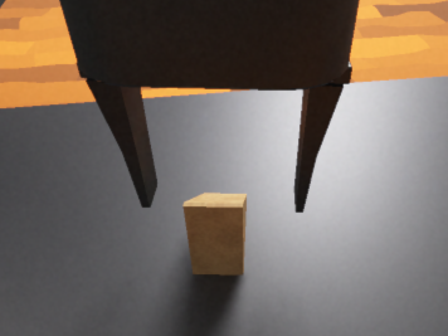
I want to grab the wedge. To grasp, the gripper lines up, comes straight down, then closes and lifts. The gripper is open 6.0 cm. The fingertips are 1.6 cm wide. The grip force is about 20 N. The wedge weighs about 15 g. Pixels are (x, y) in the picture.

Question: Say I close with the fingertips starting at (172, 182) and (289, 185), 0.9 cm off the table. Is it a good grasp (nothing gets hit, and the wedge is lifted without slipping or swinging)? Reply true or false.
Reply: false
